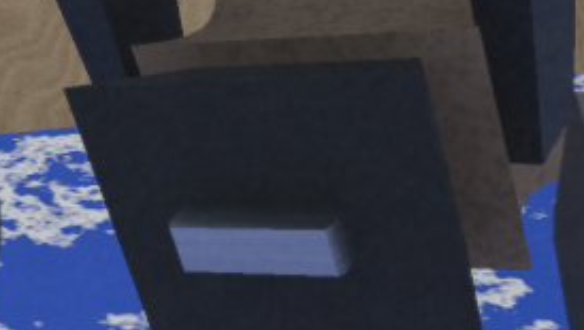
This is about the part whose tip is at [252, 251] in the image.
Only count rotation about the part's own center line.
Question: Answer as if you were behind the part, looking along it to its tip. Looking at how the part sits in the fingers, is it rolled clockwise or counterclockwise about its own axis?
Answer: clockwise
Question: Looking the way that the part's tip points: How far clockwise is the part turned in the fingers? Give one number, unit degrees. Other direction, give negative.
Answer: 5
